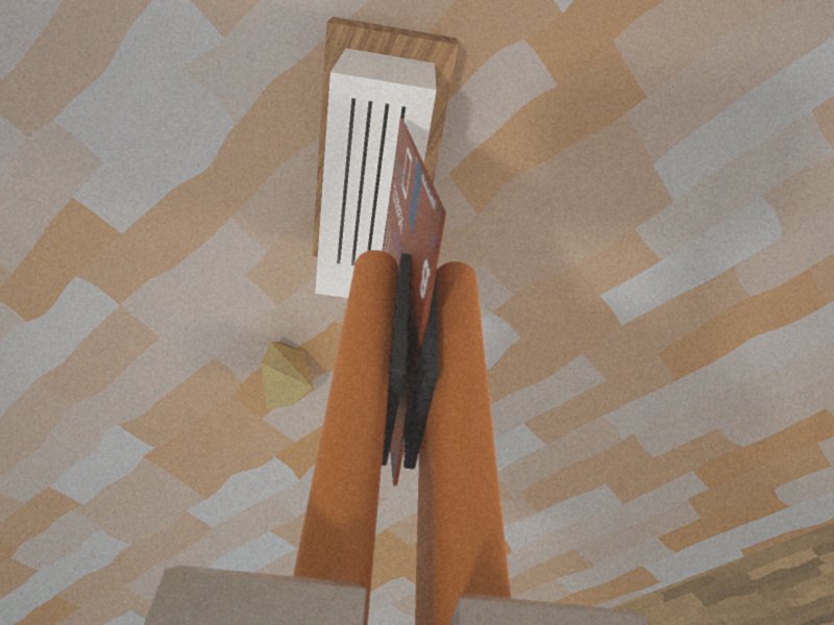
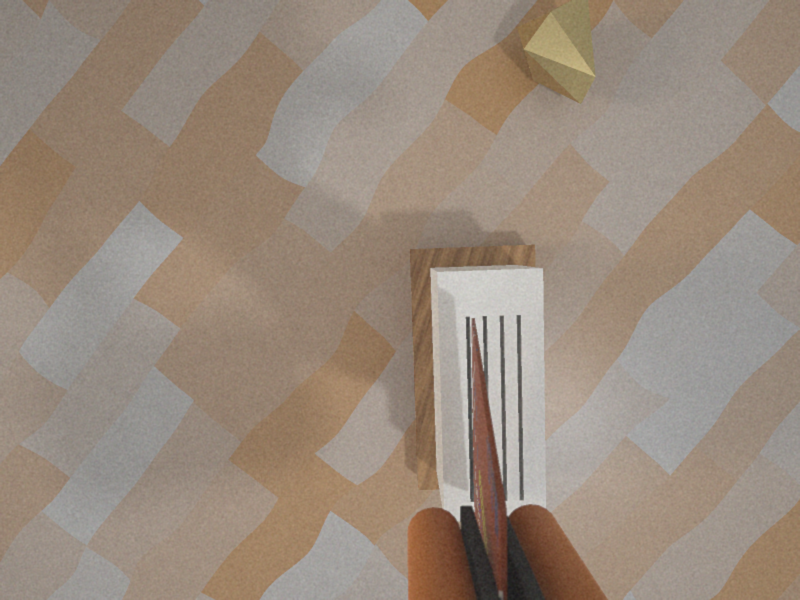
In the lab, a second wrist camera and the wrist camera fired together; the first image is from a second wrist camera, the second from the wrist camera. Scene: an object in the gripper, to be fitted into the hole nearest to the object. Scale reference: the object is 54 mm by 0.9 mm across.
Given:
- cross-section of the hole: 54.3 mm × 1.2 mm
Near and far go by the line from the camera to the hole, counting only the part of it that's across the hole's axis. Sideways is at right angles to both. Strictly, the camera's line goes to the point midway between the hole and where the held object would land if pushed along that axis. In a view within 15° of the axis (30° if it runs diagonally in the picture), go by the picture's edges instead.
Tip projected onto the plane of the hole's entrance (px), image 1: [390, 199]
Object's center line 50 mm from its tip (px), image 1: [401, 279]
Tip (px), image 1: [389, 210]
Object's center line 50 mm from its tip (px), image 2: [485, 527]
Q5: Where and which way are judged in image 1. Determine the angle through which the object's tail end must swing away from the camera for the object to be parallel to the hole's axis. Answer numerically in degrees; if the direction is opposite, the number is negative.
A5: 7
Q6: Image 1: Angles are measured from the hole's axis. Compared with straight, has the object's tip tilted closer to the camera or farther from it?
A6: Farther from the camera.
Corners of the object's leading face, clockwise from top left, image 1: [399, 122], [402, 123], [380, 287], [377, 287]
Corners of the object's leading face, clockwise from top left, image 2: [471, 323], [474, 323], [477, 499], [473, 499]
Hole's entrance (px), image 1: [391, 195]
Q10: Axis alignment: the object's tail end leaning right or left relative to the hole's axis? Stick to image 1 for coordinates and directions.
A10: Right
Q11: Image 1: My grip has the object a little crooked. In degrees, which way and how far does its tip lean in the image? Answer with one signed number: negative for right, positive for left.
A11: 5°
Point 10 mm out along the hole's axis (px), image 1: [389, 208]
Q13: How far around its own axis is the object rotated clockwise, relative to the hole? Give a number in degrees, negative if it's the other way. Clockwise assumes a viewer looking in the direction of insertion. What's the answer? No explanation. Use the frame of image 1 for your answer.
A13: 0
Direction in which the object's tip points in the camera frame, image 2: [0.09, -0.21, 0.97]
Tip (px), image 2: [474, 414]
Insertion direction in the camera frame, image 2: [0.00, -0.09, 1.00]
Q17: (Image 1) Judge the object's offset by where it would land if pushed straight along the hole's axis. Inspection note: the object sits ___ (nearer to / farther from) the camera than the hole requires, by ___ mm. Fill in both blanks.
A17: Farther from, 1.5 mm
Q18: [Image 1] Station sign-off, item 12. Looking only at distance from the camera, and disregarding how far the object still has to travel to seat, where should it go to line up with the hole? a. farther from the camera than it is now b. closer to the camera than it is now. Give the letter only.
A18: b
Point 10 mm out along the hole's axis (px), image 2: [474, 421]
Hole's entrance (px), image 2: [470, 410]
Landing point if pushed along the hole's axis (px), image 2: [470, 405]
